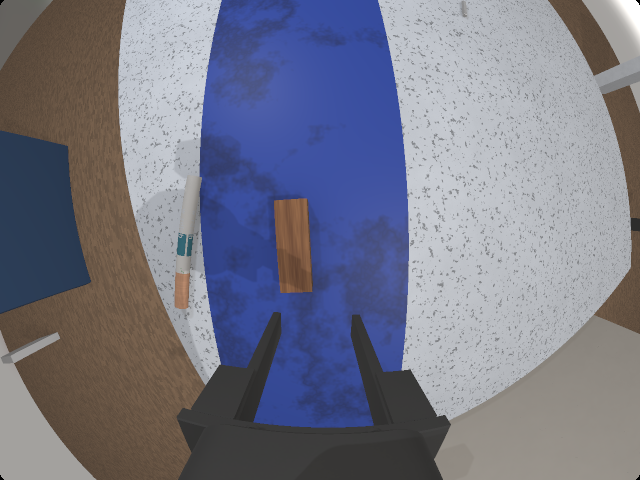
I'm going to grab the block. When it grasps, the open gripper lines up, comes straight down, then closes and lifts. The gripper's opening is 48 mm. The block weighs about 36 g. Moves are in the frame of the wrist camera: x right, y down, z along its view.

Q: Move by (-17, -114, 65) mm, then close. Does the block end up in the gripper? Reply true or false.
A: false
